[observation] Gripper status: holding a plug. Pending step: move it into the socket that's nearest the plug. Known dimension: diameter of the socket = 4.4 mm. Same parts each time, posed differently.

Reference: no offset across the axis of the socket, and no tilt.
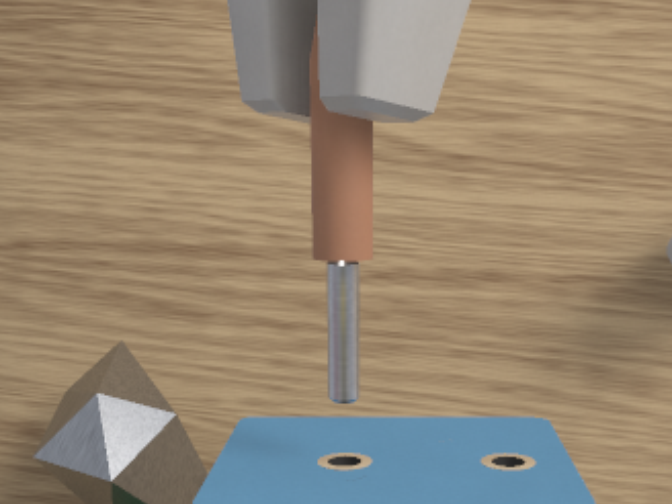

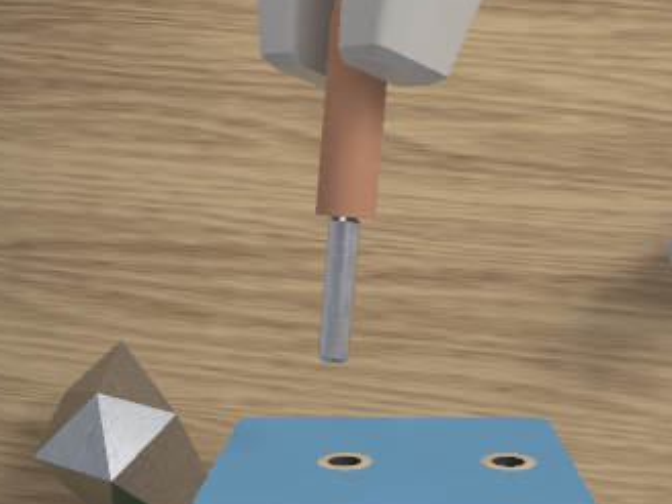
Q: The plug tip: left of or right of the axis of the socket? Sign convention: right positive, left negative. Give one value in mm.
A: -1.3
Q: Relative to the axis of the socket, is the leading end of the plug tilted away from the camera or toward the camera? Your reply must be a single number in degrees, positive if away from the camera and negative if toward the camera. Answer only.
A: -4
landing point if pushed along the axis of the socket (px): x=334, y=460

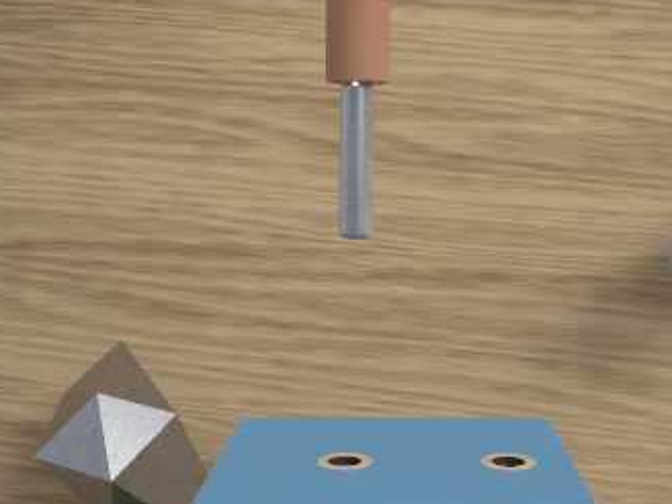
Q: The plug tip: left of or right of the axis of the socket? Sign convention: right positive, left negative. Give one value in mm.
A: 1.6
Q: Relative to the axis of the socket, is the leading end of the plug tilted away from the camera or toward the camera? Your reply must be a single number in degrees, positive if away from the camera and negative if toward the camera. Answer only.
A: -1
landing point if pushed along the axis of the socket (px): x=356, y=466

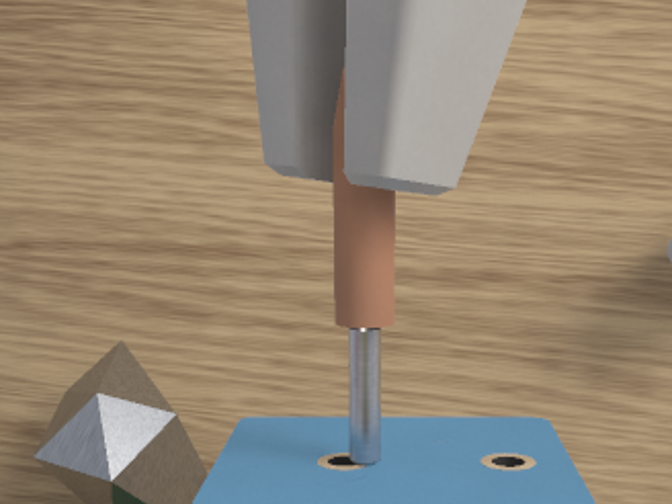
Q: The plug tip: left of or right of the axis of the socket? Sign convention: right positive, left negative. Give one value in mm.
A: 2.6
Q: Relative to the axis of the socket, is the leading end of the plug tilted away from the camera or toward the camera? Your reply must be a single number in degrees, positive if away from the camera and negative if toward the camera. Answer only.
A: 0
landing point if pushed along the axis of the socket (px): x=365, y=463

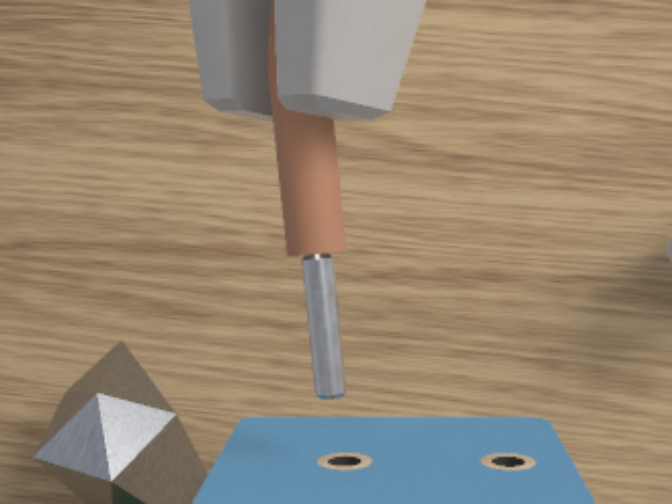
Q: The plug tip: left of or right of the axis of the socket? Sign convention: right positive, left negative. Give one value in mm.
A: -1.6
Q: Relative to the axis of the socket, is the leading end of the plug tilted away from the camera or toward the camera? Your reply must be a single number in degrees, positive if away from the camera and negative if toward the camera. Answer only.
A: -6
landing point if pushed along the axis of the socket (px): x=332, y=462

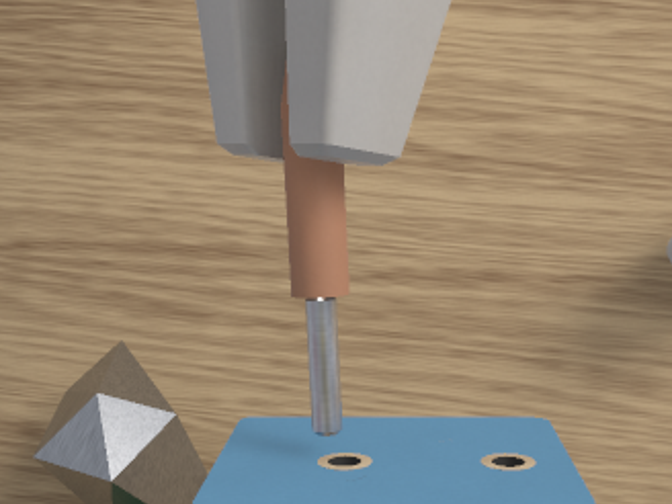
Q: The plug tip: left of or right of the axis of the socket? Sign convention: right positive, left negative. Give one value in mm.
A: -2.1
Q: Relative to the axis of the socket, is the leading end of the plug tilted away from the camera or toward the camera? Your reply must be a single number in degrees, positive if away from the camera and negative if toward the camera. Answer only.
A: -3
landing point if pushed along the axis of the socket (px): x=328, y=456

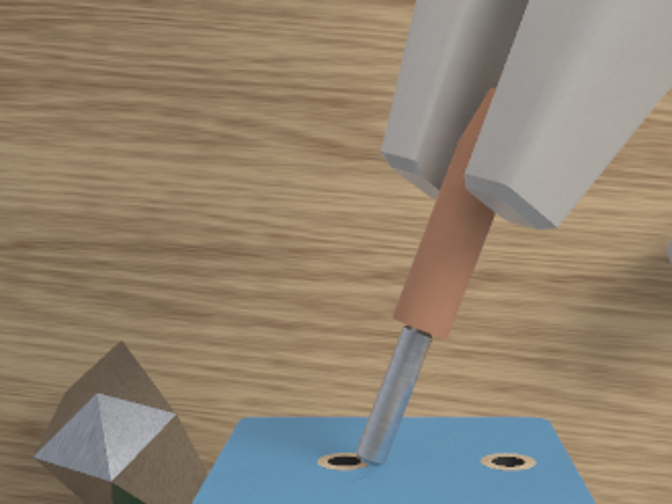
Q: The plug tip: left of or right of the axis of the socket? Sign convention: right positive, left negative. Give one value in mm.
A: 3.0
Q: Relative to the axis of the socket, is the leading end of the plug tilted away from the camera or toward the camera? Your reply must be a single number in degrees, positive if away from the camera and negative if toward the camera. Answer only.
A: -6
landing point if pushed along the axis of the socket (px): x=368, y=467
